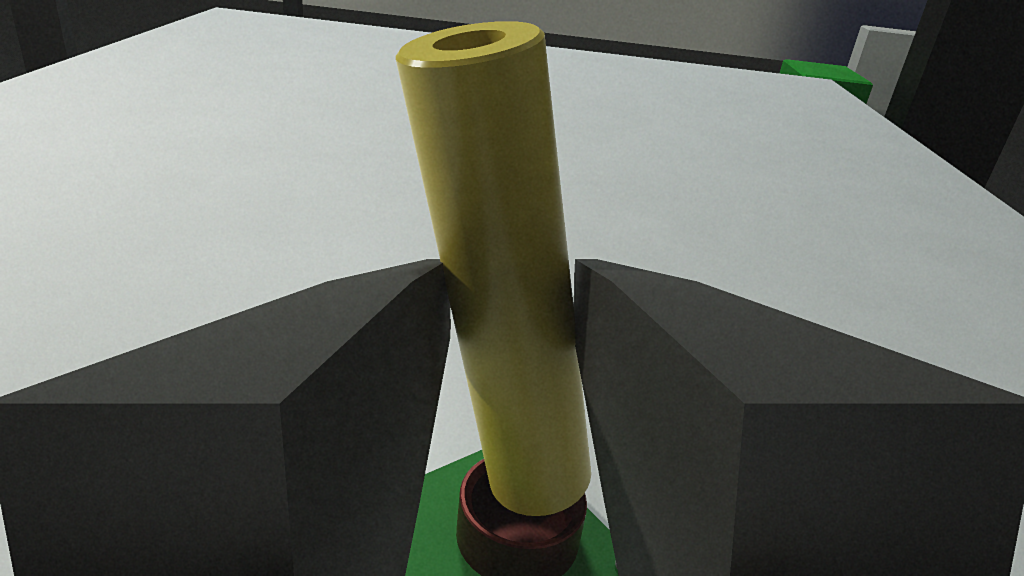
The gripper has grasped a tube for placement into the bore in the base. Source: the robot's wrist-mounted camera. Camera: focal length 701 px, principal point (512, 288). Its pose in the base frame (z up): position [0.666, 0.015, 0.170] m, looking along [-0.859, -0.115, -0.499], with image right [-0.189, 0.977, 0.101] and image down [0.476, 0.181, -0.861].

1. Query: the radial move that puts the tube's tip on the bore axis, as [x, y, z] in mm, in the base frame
[4.0, -3.2, 0.0]
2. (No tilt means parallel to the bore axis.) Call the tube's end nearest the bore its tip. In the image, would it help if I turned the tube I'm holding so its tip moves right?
No
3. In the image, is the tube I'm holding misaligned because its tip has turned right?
Yes
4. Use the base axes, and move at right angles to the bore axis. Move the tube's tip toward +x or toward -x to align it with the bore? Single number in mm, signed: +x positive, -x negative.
4.0
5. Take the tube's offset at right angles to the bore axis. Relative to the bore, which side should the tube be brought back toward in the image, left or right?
Left
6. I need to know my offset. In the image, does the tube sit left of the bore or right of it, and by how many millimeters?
Right of it, 3.4 mm
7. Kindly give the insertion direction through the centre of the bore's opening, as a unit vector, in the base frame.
[0.00, 0.00, -1.00]
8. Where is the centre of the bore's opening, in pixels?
(523, 495)
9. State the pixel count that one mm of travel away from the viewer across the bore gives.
2.8
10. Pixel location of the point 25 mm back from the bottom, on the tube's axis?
(528, 404)
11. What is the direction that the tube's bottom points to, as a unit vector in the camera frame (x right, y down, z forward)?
[0.13, 0.83, 0.54]
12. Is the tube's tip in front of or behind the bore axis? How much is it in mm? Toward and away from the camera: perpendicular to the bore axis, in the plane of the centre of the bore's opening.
3.9 mm behind
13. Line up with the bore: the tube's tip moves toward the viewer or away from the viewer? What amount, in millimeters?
3.9 mm toward
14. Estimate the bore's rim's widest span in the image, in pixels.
104
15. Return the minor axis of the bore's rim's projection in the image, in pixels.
77
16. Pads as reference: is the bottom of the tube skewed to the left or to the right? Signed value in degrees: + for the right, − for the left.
8
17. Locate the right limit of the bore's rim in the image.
(575, 504)
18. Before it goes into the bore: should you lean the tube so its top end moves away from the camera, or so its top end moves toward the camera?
away
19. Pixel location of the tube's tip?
(540, 474)
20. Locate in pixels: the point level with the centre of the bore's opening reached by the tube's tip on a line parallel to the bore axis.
(538, 486)
